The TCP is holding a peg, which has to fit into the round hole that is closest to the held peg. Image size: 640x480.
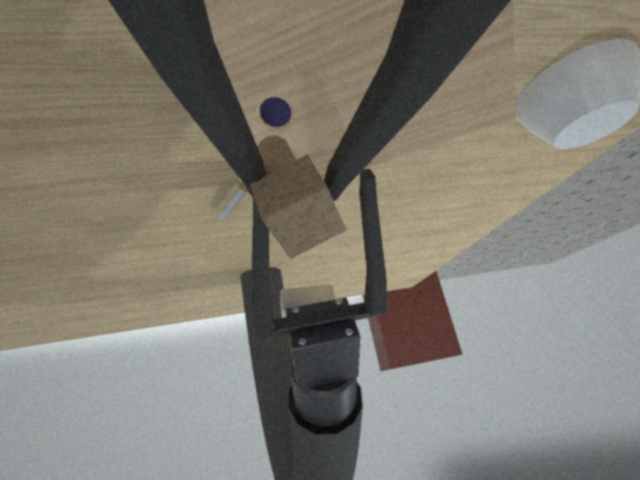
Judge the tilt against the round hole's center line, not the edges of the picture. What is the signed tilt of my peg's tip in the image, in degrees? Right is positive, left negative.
-17°

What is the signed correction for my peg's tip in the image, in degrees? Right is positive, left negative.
17°

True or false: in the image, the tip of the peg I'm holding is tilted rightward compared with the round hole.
False

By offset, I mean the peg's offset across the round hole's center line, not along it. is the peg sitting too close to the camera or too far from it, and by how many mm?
too far from the camera, 4.6 mm

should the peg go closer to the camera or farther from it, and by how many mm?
closer to the camera, 4.6 mm
